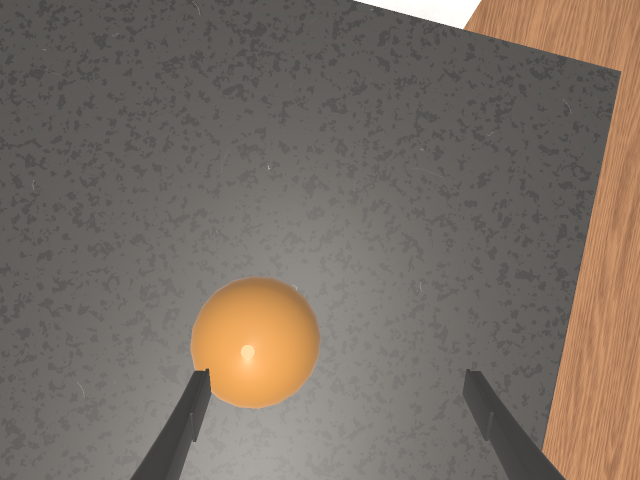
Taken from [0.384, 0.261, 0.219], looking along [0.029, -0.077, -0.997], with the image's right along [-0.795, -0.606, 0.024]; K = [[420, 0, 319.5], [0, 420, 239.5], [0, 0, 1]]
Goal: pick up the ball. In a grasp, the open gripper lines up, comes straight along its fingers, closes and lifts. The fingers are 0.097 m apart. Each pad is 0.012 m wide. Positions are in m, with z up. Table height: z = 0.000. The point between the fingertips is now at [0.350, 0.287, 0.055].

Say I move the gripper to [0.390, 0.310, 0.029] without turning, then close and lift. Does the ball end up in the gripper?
Yes.

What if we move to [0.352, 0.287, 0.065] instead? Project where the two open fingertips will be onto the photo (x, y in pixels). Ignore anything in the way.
[200, 385] and [469, 385]

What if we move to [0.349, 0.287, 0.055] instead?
[212, 382] and [466, 382]

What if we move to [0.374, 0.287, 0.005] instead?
[196, 325] and [389, 326]

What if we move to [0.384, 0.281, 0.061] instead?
[144, 315] and [405, 316]

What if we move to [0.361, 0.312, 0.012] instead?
[182, 387] and [385, 387]

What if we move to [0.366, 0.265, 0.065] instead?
[207, 311] and [472, 312]
